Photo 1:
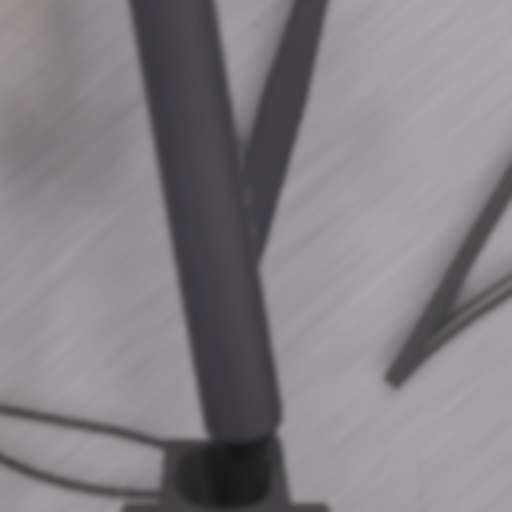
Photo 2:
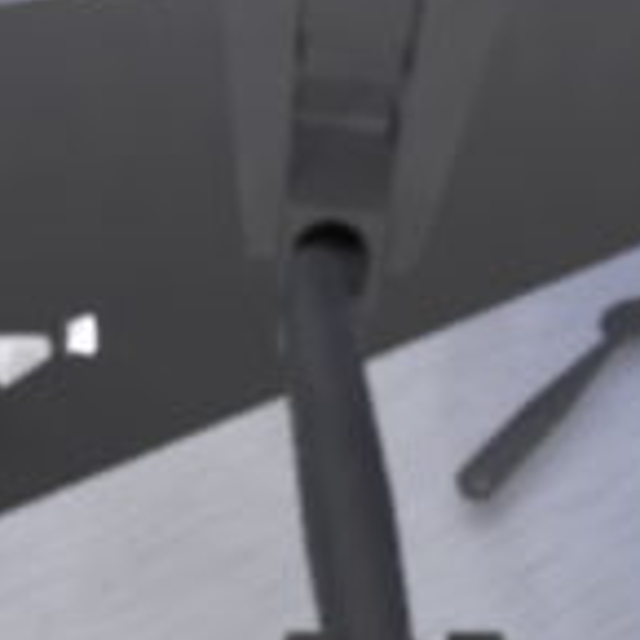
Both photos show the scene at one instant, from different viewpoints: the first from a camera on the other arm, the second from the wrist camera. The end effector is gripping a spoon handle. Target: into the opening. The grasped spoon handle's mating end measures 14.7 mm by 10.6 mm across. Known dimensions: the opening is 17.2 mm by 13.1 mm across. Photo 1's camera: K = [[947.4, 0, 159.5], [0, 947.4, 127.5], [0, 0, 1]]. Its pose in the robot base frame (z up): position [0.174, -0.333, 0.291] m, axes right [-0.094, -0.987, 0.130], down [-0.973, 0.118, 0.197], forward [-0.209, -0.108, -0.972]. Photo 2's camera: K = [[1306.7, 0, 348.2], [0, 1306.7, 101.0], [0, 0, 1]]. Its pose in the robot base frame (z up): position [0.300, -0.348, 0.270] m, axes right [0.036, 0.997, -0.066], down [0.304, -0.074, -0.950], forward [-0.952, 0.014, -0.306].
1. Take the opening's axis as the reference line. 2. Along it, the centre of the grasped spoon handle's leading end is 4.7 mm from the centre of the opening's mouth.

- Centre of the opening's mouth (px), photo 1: (223, 475)
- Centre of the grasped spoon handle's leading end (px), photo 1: (248, 442)
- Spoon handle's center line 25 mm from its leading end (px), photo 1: (217, 262)
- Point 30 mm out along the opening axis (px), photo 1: (217, 259)
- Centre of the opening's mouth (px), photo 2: (330, 265)
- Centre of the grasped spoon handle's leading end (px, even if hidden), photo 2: (308, 276)
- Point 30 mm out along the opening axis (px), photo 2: (322, 363)
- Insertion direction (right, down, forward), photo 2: [0.03, -0.36, 0.93]
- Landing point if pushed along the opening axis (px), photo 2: (310, 263)
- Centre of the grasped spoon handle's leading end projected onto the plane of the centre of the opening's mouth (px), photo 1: (248, 475)
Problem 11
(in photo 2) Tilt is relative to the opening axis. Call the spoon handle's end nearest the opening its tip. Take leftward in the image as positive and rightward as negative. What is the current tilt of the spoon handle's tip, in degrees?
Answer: 7.9°
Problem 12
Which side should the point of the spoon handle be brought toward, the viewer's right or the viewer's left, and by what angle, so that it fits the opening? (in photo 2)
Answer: The viewer's right, 7.9°
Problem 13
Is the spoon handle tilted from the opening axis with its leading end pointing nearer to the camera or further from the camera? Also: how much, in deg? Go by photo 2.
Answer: 0.5° nearer
